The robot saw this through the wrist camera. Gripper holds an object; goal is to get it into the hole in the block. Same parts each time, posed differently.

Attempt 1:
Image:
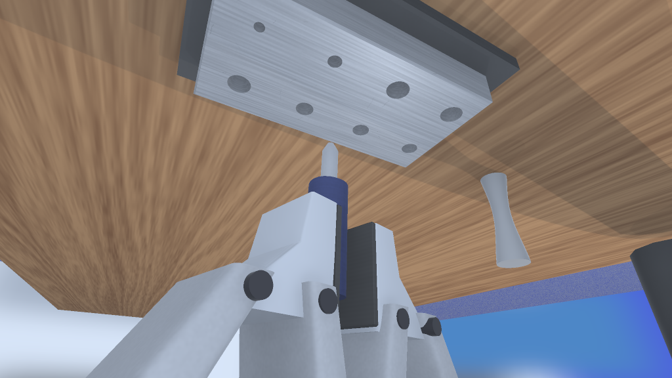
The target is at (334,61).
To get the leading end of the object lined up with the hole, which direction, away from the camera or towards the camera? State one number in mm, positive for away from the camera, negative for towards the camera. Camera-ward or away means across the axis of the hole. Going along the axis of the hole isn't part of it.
0.0

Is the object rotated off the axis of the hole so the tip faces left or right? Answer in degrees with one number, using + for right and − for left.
0

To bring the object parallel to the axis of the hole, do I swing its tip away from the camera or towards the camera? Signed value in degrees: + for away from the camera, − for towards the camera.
0

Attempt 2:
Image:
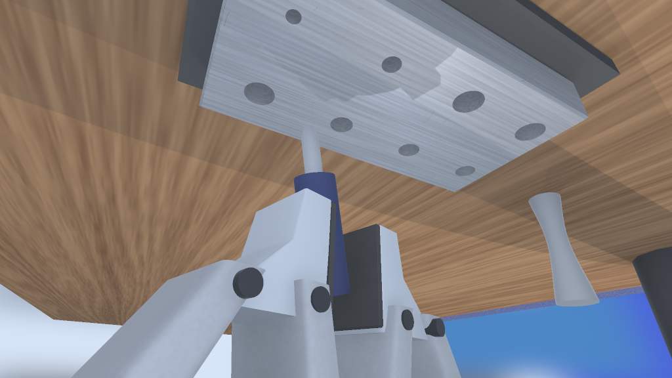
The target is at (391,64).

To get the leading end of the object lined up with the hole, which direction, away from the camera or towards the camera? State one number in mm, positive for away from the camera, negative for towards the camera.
-10.9

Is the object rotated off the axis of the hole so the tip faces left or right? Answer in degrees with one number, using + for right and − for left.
-9

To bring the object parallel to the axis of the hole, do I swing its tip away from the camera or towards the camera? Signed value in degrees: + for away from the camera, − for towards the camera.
17

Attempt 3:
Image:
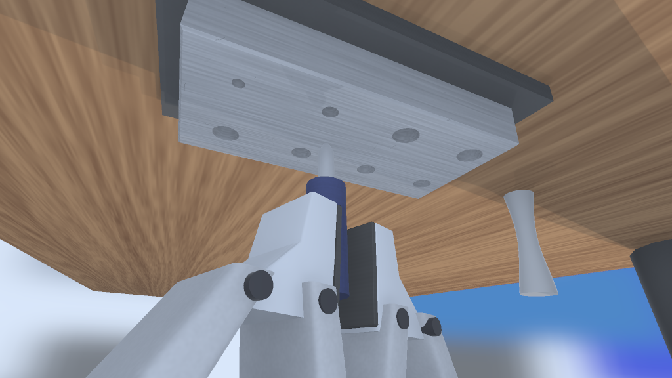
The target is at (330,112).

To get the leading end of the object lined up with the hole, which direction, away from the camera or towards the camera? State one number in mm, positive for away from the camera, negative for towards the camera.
-3.1

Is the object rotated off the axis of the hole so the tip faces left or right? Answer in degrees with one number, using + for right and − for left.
-3

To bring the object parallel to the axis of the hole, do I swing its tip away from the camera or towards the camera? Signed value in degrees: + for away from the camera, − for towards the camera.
-6

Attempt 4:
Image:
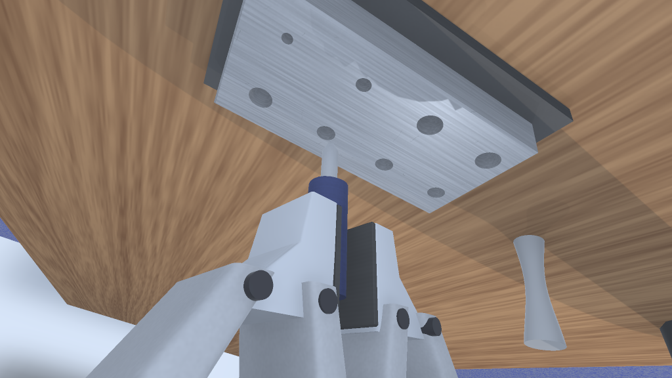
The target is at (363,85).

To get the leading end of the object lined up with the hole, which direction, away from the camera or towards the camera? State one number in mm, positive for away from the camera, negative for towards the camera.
-6.5

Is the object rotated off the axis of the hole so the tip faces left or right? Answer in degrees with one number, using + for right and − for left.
-11

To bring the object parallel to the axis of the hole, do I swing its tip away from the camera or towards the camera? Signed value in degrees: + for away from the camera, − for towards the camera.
5

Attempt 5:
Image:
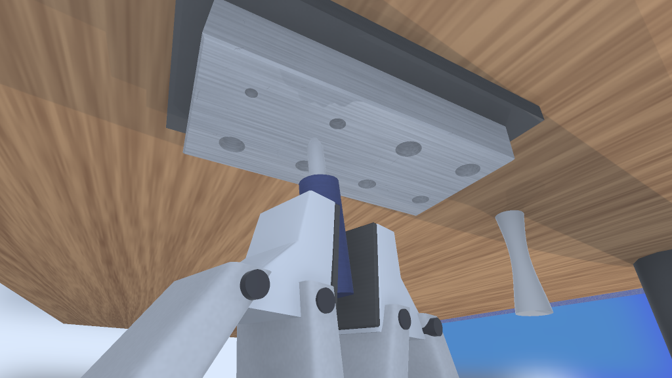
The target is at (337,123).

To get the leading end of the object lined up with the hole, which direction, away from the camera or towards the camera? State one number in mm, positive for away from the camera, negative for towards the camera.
3.4

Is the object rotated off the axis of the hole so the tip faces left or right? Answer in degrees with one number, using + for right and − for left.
-9

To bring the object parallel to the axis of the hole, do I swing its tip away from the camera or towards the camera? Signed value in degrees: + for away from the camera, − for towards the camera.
4

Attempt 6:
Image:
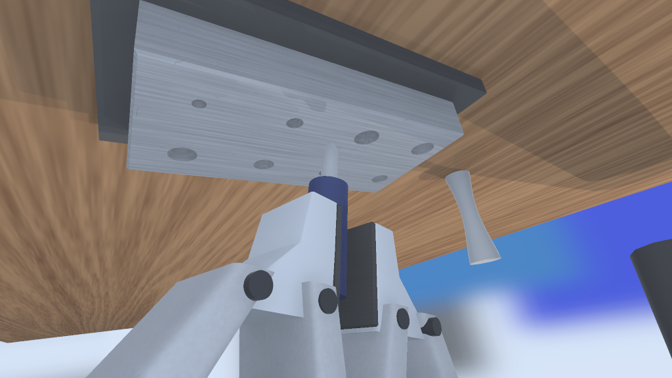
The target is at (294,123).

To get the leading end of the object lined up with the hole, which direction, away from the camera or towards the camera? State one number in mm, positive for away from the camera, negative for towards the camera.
-1.0

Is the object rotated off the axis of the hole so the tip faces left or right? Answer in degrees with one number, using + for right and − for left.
11

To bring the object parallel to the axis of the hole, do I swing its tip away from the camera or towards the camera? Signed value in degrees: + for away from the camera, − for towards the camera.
-7

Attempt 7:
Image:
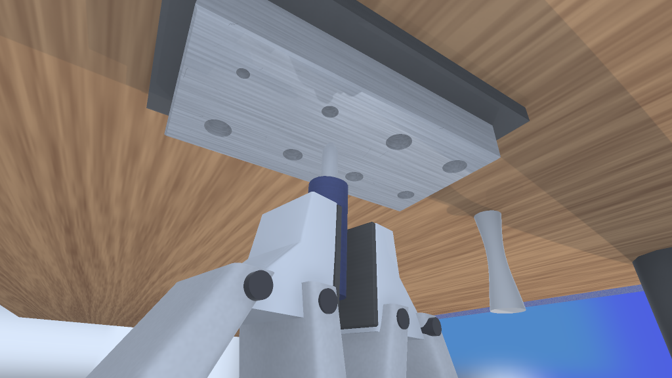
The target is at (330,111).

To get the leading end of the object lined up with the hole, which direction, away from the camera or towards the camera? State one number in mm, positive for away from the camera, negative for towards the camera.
-2.5

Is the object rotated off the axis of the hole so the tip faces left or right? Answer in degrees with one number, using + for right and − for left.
0

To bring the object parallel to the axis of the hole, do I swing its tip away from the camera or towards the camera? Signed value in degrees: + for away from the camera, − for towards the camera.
0
